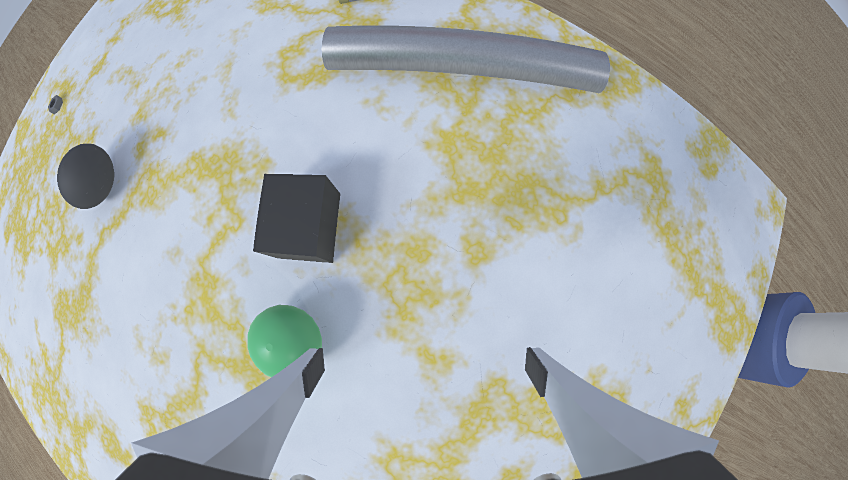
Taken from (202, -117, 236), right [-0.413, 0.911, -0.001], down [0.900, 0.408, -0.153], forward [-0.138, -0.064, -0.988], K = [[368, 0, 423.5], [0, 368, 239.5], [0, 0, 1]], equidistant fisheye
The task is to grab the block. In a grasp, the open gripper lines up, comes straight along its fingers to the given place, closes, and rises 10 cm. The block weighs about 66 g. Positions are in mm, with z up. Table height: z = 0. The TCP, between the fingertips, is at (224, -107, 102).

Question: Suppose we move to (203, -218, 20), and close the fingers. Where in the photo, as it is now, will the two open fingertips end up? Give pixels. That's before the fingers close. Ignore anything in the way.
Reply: (227, 228) and (334, 226)

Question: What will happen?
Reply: It's held firmly, and lifts cleanly.

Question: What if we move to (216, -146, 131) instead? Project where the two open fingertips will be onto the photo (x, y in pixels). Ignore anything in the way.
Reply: (206, 293) and (442, 299)

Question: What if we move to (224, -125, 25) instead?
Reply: (331, 323) and (461, 324)
